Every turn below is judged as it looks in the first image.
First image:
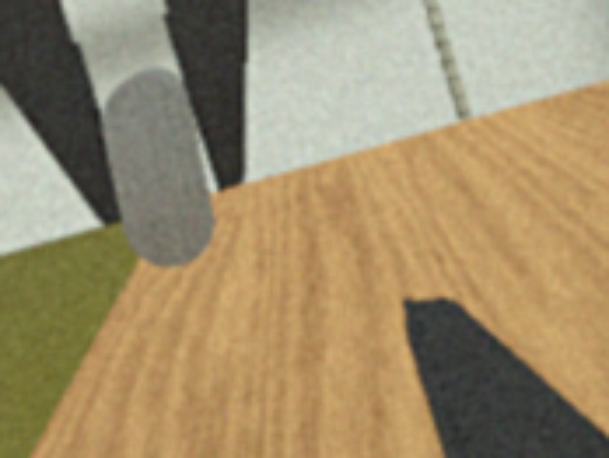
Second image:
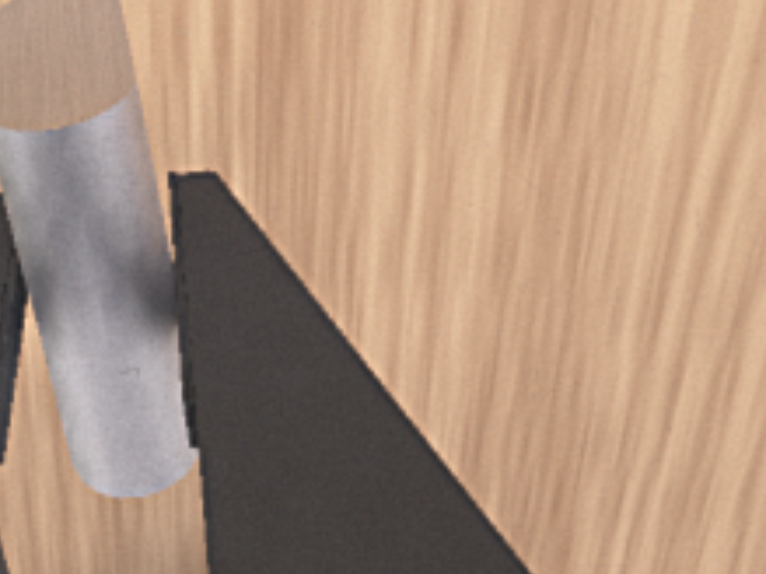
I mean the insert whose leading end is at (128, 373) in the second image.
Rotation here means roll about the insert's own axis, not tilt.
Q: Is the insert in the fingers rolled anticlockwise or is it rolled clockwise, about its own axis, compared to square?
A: clockwise
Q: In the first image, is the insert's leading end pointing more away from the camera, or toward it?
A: toward
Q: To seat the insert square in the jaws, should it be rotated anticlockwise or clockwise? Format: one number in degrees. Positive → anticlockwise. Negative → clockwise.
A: 5
